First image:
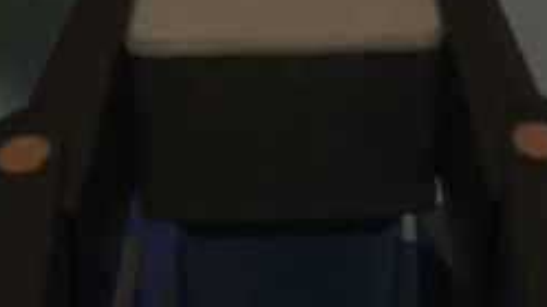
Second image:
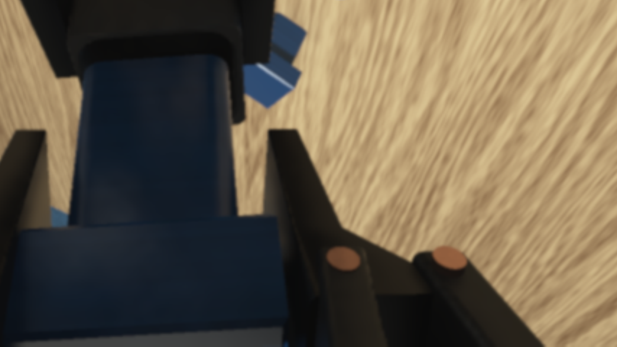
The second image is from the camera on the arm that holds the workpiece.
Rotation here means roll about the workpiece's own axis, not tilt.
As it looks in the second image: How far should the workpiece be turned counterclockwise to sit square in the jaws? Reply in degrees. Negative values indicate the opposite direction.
-7
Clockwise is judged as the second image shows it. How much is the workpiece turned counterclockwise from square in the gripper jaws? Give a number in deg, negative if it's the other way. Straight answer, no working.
7
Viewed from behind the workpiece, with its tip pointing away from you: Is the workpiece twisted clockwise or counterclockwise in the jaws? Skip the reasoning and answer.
Counterclockwise
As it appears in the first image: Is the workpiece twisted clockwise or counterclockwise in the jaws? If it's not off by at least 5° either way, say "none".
Clockwise
